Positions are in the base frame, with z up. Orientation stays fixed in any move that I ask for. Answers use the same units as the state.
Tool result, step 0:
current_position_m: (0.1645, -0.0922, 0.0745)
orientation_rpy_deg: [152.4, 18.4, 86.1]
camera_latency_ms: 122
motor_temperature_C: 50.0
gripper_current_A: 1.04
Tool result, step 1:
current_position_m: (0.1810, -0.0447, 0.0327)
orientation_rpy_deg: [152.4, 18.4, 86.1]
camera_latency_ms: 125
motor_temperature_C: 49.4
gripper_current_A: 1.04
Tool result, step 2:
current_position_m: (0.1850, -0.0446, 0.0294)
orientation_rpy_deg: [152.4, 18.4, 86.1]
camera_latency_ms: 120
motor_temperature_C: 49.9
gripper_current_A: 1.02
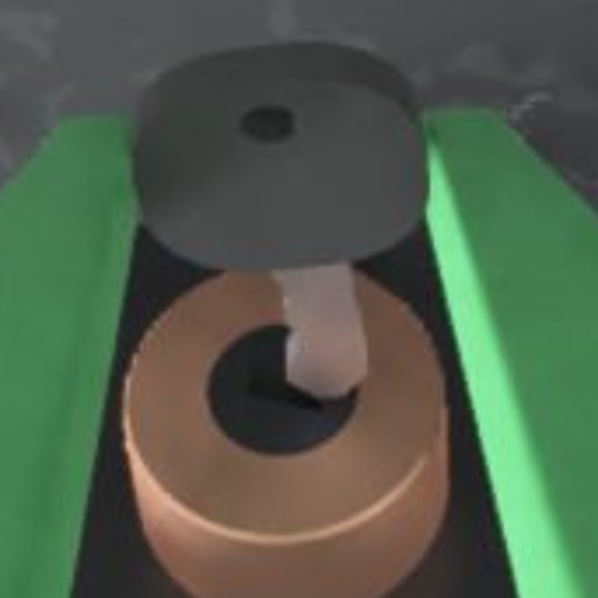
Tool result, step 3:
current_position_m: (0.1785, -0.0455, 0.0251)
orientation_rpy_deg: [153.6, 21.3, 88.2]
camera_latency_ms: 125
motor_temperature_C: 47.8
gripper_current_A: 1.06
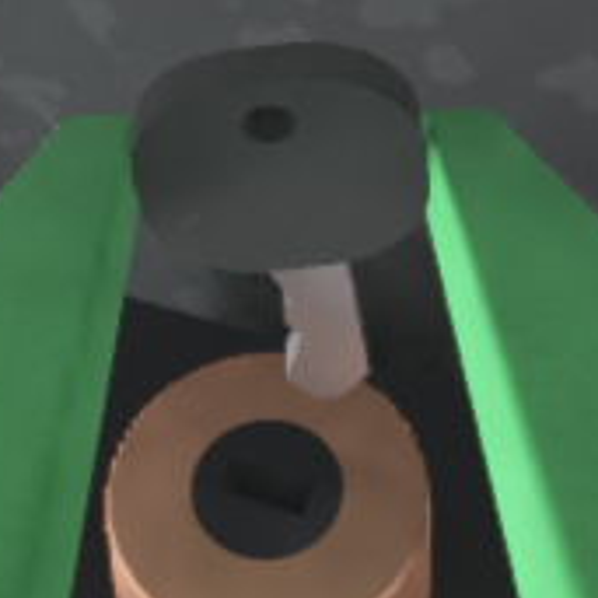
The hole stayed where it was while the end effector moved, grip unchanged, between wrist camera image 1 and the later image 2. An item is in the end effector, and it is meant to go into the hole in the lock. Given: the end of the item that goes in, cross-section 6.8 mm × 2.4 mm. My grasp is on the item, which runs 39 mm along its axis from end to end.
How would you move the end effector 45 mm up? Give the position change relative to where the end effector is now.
(0.0000, 0.0000, 0.0450)
